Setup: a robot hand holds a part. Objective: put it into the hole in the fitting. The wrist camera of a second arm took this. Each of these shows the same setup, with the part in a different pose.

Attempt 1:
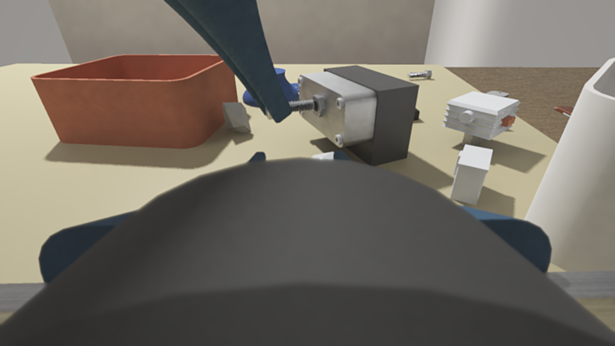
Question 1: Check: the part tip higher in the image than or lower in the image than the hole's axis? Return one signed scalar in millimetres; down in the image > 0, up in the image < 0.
-1
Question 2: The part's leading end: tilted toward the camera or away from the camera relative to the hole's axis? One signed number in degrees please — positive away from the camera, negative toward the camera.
-8
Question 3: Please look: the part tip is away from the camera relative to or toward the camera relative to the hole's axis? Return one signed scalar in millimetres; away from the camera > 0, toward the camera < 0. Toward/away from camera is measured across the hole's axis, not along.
+1
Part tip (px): [312, 104]
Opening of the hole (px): [315, 106]
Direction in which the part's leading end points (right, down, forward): [0.96, -0.15, 0.22]
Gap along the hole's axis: 2 mm

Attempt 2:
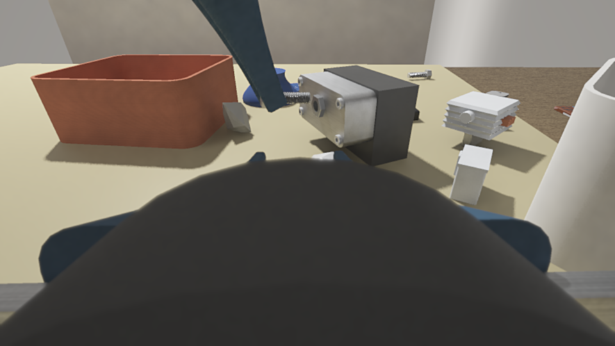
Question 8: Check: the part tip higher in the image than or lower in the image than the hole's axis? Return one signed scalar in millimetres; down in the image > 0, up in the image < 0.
-6
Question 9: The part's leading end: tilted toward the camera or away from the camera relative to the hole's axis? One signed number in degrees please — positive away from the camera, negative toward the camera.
-5
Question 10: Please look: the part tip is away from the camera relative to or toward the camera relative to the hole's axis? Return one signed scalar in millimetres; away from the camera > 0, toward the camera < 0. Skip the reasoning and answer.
-2
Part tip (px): [309, 98]
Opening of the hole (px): [315, 106]
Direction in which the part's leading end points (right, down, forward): [0.96, -0.06, 0.28]
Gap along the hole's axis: 5 mm

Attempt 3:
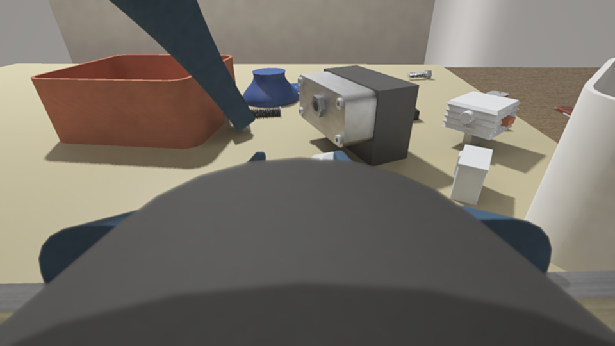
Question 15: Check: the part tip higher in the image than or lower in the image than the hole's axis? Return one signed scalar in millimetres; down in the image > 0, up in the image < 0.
+1
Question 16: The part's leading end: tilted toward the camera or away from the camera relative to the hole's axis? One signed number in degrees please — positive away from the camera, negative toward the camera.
-16
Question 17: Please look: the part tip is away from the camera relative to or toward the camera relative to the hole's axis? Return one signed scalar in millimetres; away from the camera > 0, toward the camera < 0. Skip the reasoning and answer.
-8
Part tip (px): [281, 112]
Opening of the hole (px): [315, 106]
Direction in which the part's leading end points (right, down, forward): [0.99, -0.07, 0.09]
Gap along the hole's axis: 29 mm

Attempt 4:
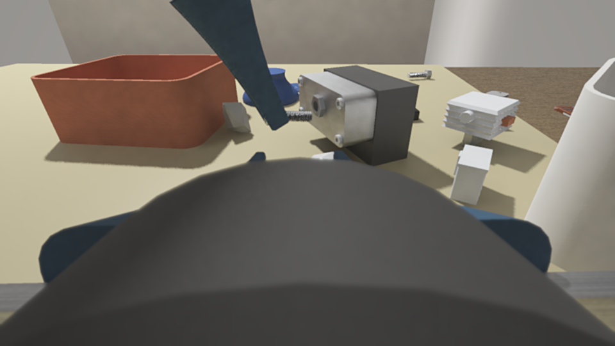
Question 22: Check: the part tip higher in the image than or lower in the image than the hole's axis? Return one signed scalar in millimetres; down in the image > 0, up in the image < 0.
+7
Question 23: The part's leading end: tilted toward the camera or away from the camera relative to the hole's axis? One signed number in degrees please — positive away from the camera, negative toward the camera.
-3
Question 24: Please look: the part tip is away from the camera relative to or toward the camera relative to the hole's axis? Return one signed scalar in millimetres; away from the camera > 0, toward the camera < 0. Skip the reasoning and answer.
+4
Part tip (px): [310, 116]
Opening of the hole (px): [315, 106]
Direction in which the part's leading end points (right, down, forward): [0.95, -0.03, 0.32]
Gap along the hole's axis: 3 mm

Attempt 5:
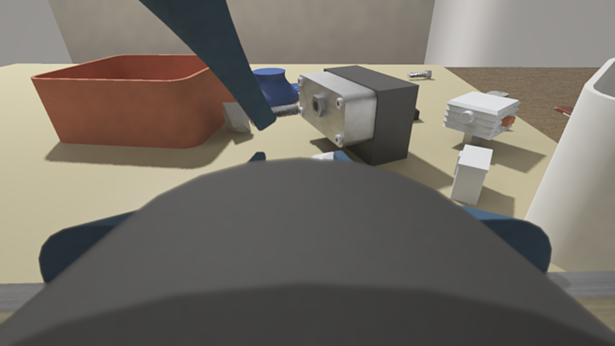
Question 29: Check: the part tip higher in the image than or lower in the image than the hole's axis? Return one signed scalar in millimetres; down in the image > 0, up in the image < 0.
0
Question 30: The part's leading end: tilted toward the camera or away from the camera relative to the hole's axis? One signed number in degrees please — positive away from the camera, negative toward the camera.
0
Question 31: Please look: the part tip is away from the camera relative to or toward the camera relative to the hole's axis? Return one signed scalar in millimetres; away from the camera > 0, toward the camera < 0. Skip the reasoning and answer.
0
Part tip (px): [297, 109]
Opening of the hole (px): [315, 106]
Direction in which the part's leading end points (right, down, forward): [0.92, -0.21, 0.34]
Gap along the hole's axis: 14 mm

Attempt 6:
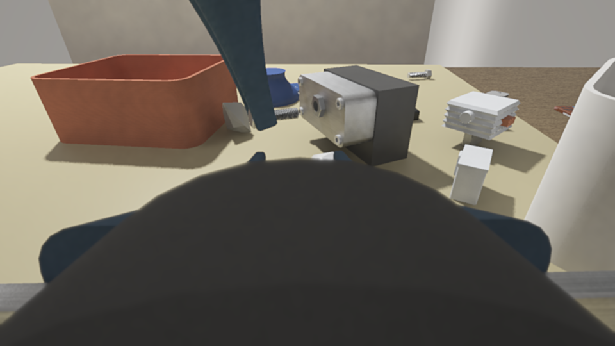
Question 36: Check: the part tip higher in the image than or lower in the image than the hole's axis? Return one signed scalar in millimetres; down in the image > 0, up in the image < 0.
+3
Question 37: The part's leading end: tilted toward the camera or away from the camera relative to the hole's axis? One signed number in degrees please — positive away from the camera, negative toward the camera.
+1
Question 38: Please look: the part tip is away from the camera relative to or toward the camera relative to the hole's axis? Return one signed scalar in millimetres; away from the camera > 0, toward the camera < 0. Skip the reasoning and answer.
+1
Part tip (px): [297, 113]
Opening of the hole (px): [315, 106]
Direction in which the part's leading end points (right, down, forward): [0.92, -0.18, 0.36]
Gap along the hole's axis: 14 mm

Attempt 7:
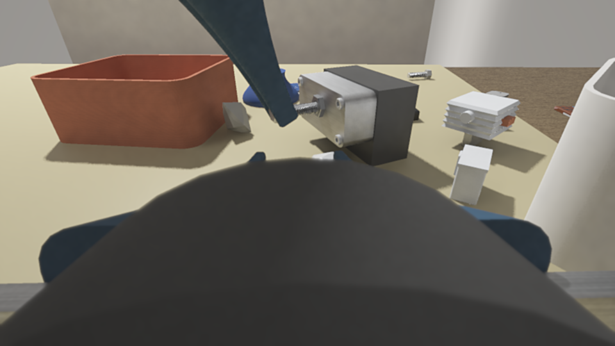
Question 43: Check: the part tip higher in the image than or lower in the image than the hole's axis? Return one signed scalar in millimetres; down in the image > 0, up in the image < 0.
+1
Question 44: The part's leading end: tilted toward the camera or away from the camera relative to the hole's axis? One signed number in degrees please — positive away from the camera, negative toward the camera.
+3
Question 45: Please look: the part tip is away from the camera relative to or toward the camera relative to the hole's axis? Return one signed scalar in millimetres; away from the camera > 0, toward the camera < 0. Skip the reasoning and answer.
-2
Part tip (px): [316, 107]
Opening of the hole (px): [315, 106]
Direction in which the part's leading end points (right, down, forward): [0.90, -0.19, 0.39]
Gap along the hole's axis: 0 mm

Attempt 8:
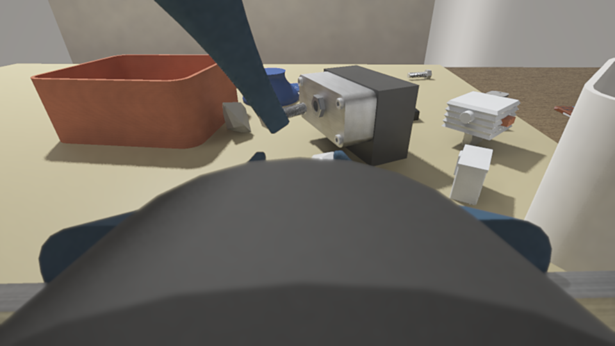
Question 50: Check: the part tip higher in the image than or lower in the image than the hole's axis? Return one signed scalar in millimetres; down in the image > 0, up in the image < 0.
0
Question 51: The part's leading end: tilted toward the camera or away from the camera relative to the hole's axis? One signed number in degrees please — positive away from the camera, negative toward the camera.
+16
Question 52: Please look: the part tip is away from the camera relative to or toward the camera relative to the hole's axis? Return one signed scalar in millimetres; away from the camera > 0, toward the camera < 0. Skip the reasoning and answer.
0
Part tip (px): [303, 108]
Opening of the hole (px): [315, 106]
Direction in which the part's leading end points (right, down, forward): [0.76, -0.34, 0.55]
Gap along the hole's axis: 9 mm
